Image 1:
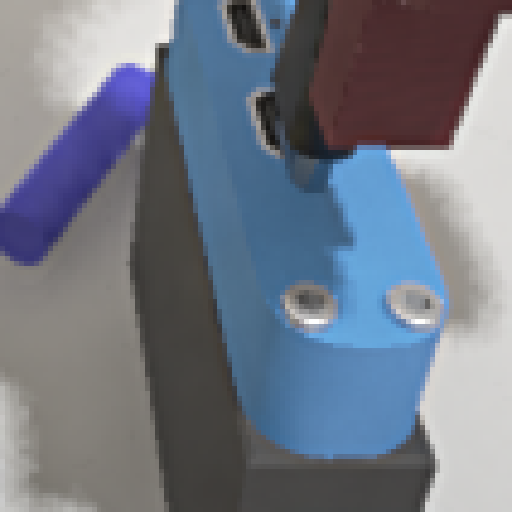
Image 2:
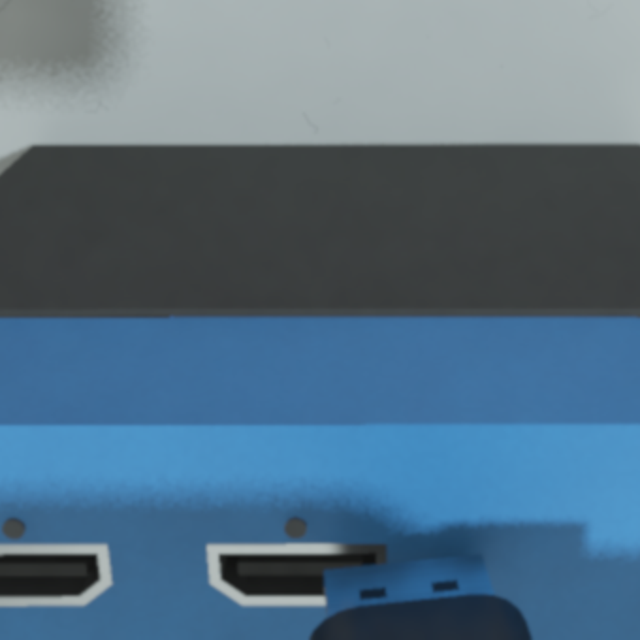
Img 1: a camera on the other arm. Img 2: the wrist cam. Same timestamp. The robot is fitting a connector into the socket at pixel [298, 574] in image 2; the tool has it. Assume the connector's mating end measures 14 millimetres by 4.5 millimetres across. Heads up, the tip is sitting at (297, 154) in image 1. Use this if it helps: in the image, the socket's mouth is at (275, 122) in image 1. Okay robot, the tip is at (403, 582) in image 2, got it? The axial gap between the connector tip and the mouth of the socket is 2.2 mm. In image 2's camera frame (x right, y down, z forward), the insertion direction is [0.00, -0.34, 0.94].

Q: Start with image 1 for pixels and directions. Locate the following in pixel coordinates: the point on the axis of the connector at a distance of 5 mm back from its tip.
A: (306, 131)

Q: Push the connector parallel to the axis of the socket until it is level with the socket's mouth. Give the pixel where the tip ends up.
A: (295, 166)

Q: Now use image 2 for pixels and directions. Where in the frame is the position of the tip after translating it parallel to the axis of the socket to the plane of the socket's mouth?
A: (404, 566)

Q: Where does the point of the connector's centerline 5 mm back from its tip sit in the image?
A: (410, 618)

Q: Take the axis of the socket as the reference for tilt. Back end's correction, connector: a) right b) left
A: b

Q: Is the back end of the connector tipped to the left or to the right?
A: right

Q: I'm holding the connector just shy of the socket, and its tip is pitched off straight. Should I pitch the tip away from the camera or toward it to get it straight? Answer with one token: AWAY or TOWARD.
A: TOWARD

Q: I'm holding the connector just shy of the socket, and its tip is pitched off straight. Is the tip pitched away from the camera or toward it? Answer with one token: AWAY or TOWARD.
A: AWAY

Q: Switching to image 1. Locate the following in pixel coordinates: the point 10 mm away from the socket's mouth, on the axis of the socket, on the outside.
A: (285, 69)
